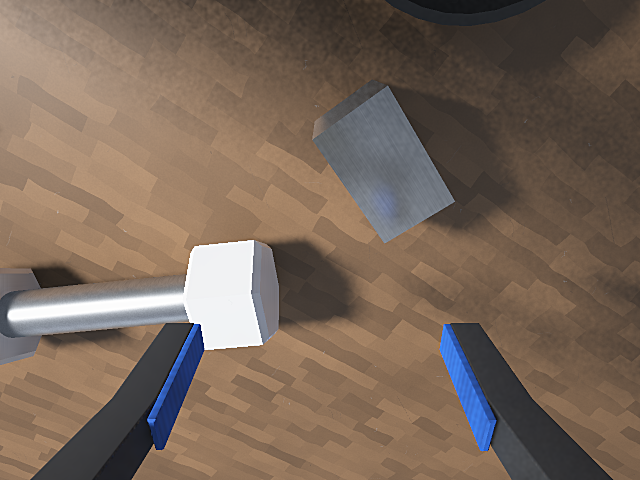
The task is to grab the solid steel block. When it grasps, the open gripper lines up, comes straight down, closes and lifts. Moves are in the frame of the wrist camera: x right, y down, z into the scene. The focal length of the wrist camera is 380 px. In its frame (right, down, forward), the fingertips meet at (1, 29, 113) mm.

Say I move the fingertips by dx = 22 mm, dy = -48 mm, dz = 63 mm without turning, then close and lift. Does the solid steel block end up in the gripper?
No.

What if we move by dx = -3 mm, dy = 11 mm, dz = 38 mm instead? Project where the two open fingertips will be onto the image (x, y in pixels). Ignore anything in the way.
(224, 339) and (403, 339)

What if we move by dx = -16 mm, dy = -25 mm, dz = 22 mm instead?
(177, 251) and (376, 251)

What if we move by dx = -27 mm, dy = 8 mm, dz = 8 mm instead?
(126, 355) and (348, 356)

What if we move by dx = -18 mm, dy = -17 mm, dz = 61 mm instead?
(204, 265) and (359, 265)

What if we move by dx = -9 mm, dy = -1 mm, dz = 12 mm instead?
(188, 324) and (403, 324)

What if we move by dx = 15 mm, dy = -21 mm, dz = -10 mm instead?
(247, 269) and (509, 269)

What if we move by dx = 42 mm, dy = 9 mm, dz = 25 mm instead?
(340, 341) and (535, 342)
